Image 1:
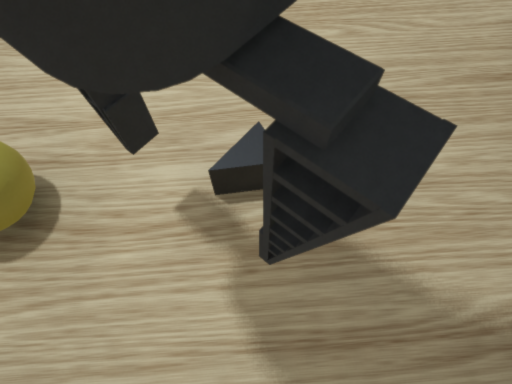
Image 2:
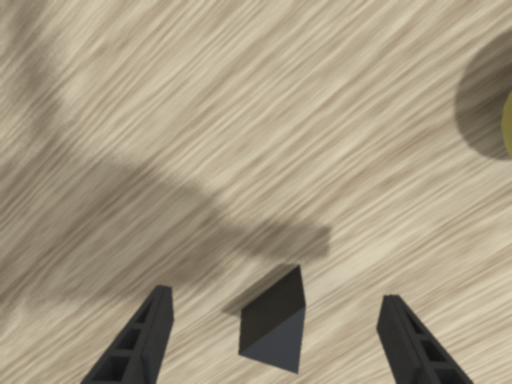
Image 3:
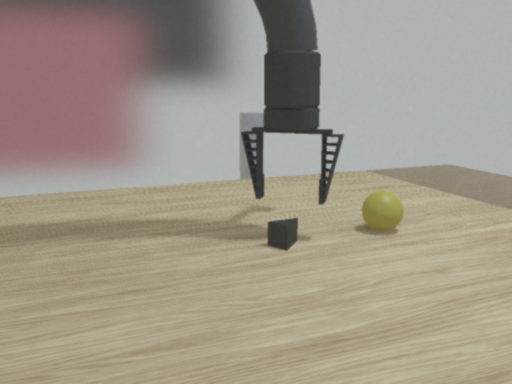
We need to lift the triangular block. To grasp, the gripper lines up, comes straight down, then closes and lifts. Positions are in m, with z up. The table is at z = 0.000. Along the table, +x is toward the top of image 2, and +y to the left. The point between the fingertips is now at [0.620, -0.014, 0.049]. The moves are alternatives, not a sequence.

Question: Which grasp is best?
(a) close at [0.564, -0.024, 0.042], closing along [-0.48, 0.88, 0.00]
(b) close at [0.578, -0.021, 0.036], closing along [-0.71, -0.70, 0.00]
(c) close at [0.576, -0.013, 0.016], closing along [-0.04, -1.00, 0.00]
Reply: (c)

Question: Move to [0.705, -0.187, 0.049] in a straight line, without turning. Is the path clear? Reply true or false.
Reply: false

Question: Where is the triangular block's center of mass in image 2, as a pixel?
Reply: [279, 322]

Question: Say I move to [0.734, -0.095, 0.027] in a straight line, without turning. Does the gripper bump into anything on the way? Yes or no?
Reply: Yes

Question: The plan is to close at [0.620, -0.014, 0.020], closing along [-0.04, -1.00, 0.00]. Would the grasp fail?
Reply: Yes.

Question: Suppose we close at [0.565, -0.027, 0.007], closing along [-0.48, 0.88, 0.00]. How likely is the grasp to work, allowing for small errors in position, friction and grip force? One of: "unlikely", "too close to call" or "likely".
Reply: too close to call

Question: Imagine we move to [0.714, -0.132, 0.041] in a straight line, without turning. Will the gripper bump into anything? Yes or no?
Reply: Yes

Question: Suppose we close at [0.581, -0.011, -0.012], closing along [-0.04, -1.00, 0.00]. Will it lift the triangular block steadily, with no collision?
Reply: No.
